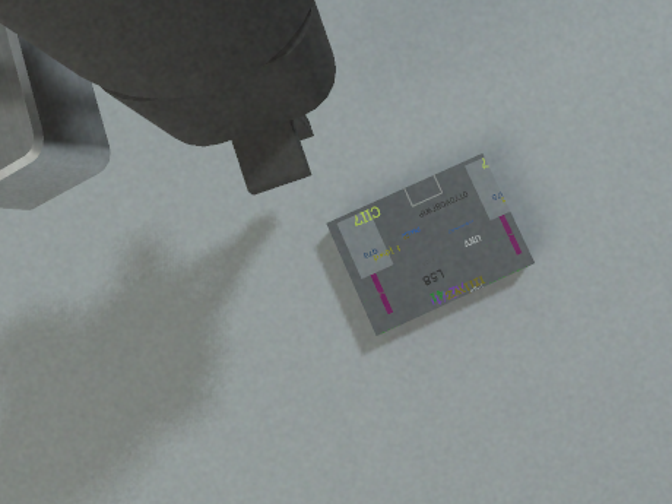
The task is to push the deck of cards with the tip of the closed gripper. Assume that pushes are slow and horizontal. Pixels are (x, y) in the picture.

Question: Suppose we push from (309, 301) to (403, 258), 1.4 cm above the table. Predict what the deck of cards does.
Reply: It slides along with almost no turn.
